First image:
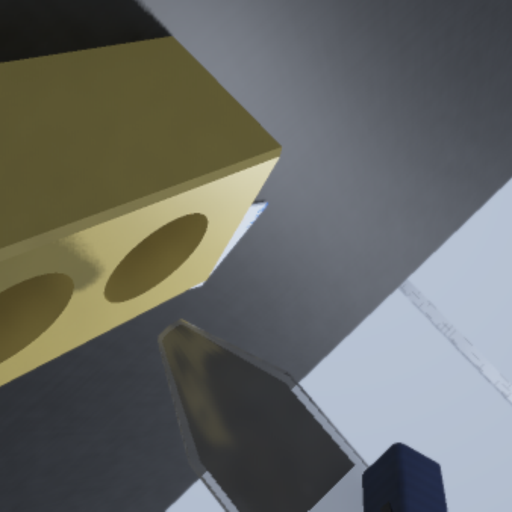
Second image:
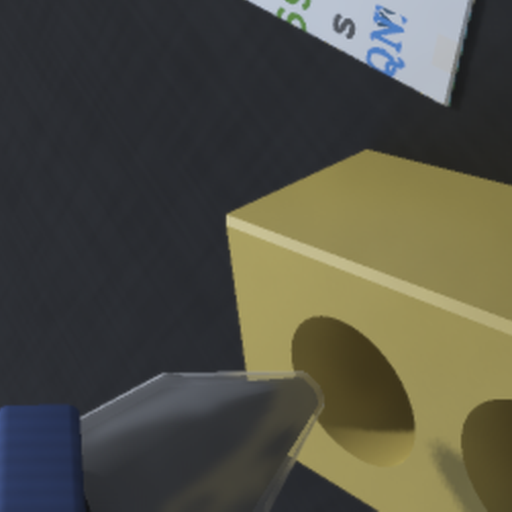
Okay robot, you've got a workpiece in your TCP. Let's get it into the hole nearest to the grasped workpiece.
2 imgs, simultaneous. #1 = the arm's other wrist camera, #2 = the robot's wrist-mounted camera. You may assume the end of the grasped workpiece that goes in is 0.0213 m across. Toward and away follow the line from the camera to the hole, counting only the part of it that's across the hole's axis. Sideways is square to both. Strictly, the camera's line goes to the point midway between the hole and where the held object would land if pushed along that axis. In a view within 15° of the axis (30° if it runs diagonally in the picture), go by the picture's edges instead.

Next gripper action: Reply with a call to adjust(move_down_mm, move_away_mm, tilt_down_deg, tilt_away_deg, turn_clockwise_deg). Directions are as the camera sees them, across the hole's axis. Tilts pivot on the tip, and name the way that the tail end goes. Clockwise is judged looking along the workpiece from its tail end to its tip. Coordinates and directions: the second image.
adjust(2.6, 6.4, 0, 0, 0)
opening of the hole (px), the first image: [158, 258]
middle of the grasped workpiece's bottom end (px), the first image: [170, 330]
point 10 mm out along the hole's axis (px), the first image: [193, 300]
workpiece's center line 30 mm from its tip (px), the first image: [284, 471]
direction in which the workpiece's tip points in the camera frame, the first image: [-0.67, -0.67, 0.32]
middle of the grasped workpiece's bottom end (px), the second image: [309, 391]
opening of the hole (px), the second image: [349, 390]
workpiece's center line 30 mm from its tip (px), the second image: [133, 496]
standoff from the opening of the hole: 10.4 mm
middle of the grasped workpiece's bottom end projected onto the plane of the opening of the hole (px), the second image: [361, 359]
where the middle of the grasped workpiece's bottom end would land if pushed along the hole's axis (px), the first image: [133, 286]
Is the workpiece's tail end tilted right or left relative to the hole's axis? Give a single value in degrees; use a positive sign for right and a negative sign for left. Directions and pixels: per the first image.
-0.2
